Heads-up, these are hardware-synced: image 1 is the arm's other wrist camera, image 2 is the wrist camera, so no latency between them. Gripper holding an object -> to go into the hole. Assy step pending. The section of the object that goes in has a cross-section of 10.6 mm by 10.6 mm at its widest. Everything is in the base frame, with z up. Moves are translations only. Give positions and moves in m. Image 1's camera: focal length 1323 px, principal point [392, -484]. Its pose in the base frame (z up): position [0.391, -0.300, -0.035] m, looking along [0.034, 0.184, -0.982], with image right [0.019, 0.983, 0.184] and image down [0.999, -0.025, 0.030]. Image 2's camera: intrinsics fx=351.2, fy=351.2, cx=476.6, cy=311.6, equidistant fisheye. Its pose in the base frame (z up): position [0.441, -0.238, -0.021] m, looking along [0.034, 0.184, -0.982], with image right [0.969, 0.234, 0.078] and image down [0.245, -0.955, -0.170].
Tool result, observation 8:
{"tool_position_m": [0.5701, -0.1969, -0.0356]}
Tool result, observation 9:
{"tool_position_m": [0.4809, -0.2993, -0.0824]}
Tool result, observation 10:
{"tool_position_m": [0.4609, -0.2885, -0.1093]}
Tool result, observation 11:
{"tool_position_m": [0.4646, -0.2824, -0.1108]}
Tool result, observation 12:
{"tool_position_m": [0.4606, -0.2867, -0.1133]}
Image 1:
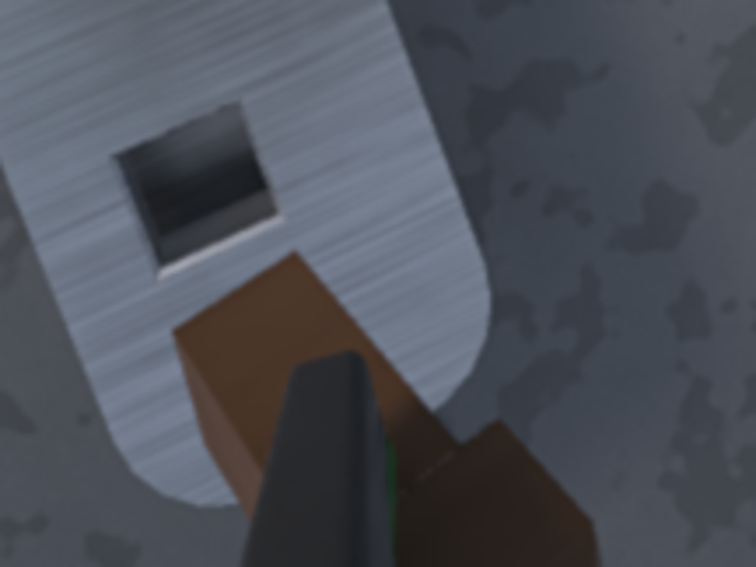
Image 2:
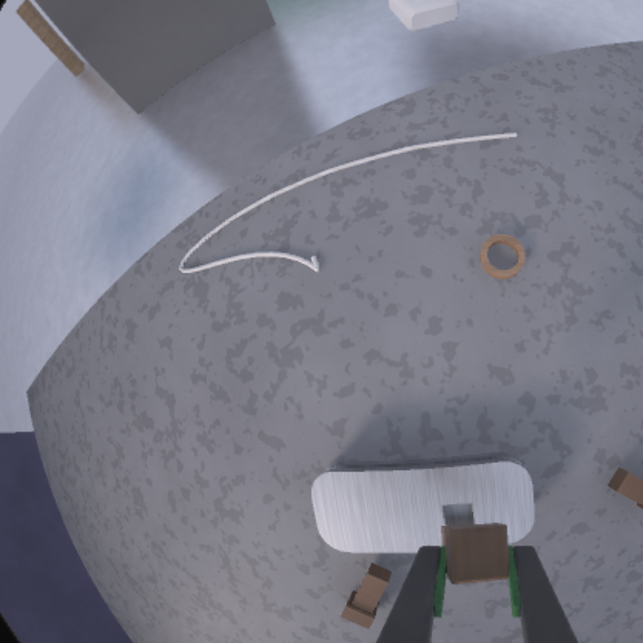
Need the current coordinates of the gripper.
[0.4606, -0.2867, -0.1133]
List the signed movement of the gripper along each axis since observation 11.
[-0.0040, -0.0043, -0.0025]
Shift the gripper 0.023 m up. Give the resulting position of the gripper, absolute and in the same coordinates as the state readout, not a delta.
[0.4606, -0.2867, -0.0903]
